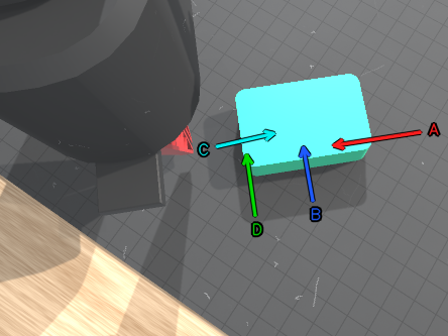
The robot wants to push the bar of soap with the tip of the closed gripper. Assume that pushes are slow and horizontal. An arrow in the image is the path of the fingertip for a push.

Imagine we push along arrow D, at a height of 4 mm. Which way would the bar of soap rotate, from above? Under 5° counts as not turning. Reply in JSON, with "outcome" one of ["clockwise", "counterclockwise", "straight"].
{"outcome": "clockwise"}
